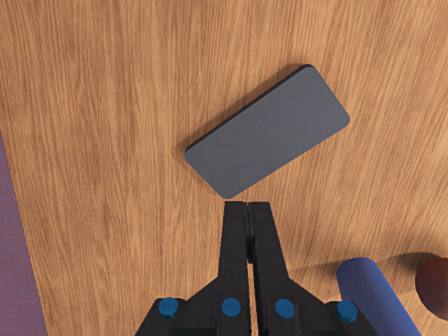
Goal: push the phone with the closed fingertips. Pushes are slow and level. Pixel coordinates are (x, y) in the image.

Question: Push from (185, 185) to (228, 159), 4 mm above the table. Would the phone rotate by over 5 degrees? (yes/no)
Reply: no
